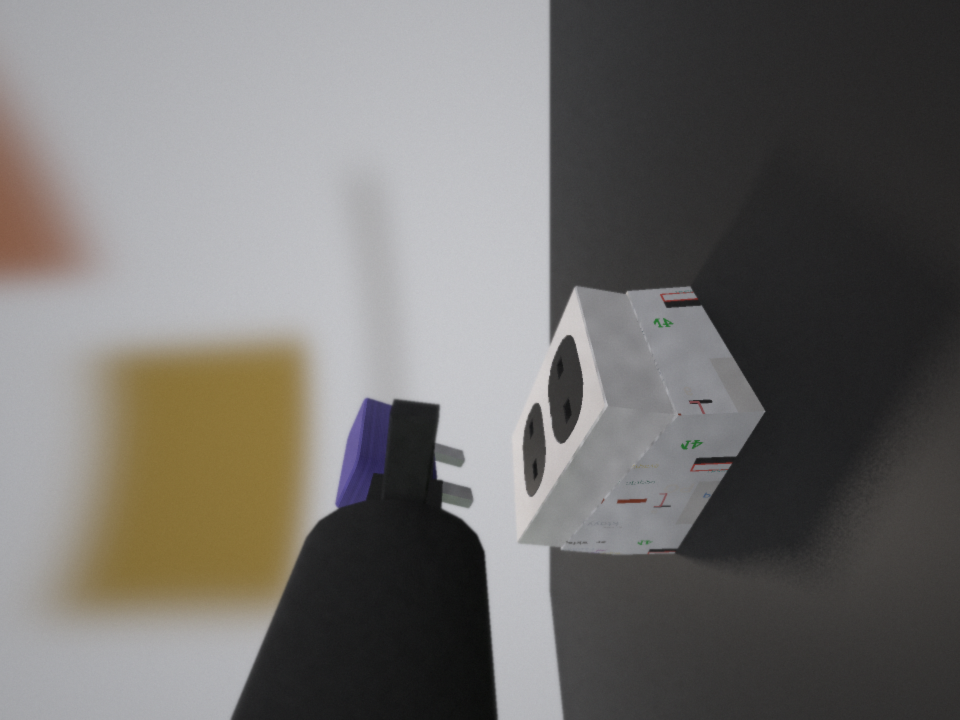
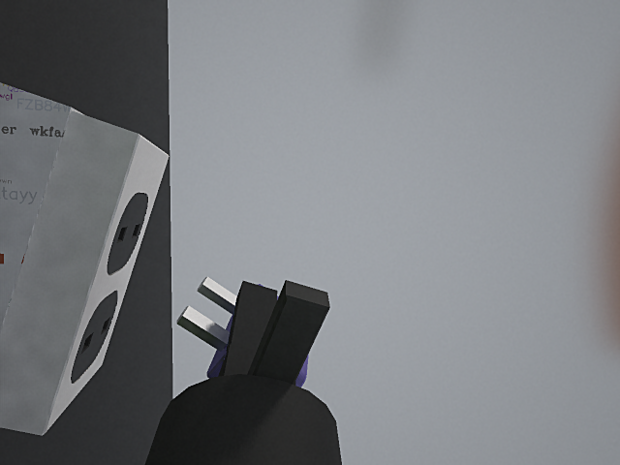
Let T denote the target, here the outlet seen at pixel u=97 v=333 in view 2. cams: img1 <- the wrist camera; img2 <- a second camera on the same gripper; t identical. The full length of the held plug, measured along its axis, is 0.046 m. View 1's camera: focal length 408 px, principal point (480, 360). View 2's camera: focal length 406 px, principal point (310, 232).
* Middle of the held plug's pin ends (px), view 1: (466, 477)
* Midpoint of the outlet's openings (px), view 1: (563, 387)
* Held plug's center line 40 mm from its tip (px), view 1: (367, 451)
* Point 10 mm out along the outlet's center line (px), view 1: (538, 384)
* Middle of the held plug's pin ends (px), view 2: (192, 297)
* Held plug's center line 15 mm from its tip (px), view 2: (226, 319)
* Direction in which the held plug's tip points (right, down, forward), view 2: [-0.79, -0.58, -0.17]
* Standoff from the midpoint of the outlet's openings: 32.5 mm
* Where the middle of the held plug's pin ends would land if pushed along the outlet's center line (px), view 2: (99, 272)
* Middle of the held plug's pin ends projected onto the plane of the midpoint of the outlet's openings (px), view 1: (546, 485)

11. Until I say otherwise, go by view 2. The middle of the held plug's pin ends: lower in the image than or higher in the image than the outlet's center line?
Higher

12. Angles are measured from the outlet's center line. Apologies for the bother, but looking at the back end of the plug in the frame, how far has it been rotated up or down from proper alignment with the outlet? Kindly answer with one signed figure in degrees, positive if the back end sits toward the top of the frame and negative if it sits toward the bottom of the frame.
-17°

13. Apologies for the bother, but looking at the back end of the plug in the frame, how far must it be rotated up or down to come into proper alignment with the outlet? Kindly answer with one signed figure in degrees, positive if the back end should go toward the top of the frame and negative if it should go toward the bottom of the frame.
+17°

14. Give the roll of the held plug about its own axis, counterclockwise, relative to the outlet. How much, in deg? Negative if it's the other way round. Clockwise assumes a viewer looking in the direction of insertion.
+21

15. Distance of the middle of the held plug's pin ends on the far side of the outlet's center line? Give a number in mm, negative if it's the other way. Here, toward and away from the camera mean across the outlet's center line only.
-33.8

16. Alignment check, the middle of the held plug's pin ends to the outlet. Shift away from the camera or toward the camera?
Away

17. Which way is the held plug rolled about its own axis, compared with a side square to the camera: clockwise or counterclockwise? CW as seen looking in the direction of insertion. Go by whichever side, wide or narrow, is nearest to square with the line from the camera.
Counterclockwise

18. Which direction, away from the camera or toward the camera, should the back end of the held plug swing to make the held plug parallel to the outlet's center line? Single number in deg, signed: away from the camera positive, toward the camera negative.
-5

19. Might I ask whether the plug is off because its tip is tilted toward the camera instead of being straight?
Yes

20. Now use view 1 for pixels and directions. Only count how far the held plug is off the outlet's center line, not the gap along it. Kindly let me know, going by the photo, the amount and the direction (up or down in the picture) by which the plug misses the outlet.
Down, 38.9 mm

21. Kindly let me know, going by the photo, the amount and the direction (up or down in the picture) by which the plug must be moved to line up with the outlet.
Up, 38.9 mm
